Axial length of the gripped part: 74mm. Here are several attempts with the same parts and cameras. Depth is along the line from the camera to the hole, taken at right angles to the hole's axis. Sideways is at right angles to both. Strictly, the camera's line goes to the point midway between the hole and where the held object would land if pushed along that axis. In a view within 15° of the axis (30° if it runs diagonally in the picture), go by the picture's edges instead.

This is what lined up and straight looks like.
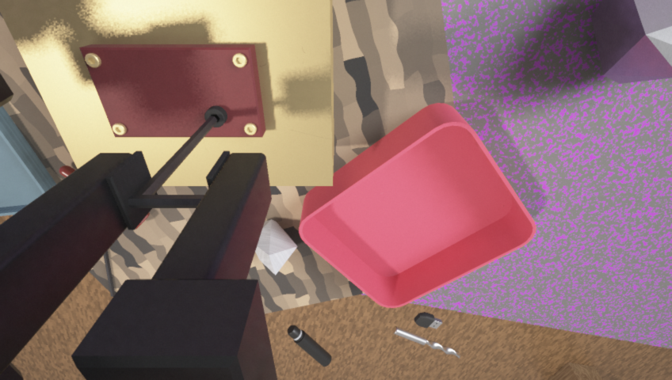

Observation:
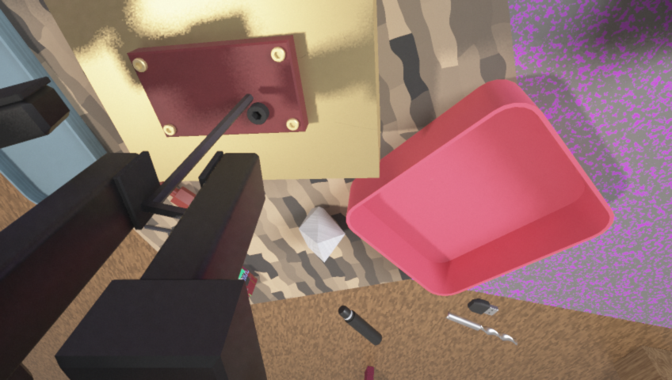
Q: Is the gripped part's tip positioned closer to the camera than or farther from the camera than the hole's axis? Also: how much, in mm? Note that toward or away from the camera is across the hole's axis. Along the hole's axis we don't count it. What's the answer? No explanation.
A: closer, 7.4 mm
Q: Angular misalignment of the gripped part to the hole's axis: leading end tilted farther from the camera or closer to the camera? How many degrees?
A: closer, 12°
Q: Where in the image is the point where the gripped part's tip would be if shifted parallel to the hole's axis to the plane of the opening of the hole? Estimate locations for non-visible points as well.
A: (251, 95)
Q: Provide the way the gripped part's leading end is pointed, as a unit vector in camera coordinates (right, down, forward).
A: [0.27, -0.68, 0.68]
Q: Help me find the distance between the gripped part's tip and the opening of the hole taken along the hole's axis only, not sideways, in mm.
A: 1.9 mm
